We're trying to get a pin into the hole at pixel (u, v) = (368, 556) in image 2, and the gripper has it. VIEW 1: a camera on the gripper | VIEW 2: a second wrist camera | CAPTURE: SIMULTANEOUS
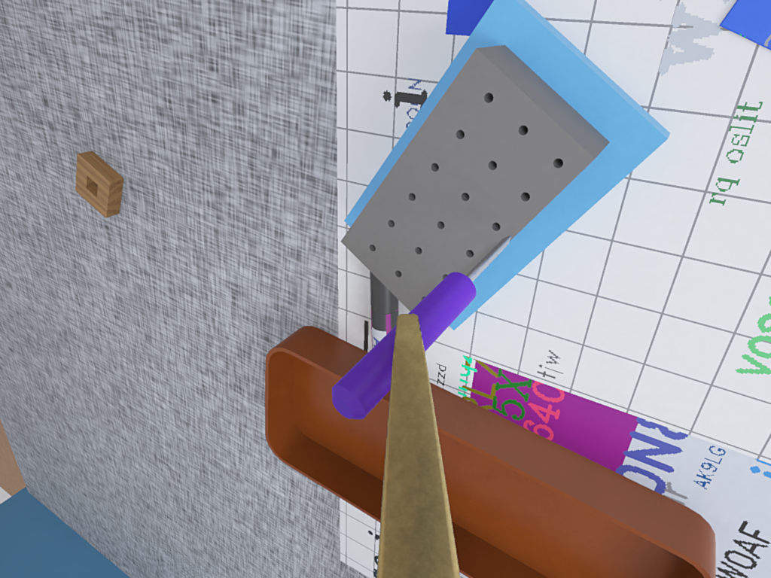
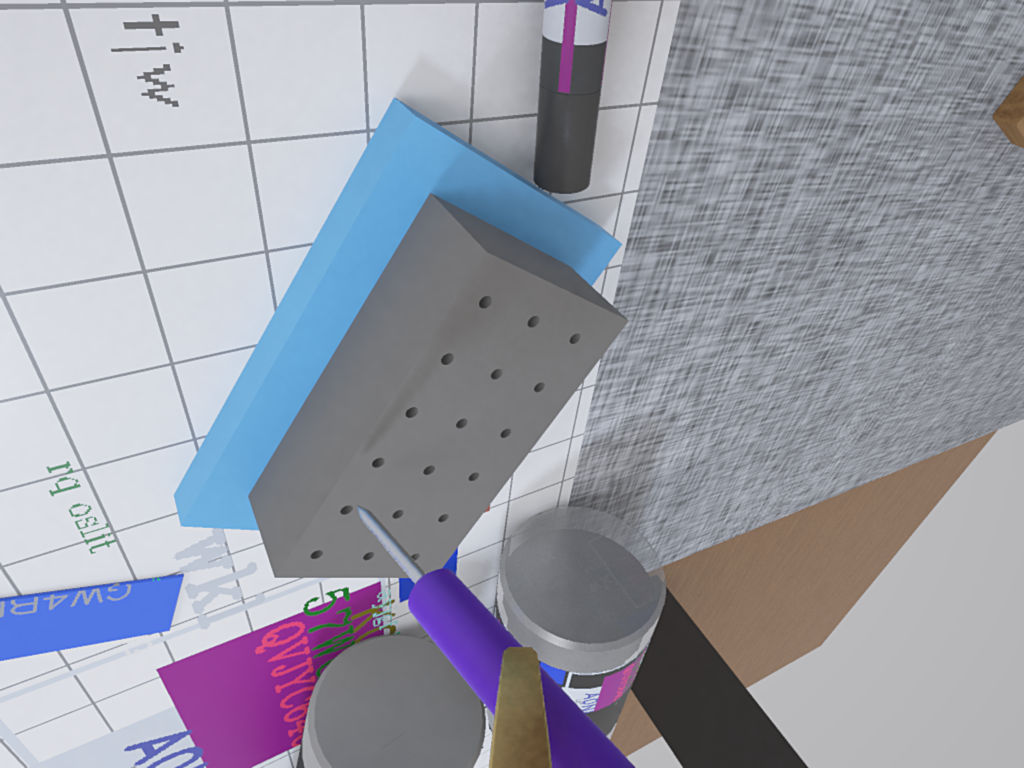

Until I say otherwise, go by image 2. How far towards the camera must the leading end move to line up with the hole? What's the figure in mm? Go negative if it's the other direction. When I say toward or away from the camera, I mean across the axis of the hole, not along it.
-31.7
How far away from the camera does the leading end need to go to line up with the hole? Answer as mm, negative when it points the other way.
31.7
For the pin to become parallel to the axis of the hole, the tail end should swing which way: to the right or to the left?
left
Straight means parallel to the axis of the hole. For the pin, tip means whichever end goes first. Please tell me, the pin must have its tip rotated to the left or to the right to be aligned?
To the right.
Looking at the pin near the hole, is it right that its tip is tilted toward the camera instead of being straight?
No
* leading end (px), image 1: (510, 235)
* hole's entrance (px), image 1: (523, 130)
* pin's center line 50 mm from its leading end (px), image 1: (423, 325)
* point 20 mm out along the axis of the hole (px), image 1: (502, 142)
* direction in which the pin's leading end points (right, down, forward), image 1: [0.61, -0.54, 0.58]
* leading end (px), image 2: (357, 506)
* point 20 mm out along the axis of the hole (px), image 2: (397, 620)
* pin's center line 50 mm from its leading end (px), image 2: (493, 662)
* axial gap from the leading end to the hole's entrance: 8.7 mm
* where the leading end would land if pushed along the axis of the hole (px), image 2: (344, 478)
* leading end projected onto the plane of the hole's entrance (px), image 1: (518, 227)
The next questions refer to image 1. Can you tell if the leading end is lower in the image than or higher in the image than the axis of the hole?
lower
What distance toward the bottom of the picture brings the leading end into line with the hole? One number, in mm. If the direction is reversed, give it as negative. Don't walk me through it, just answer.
-31.7
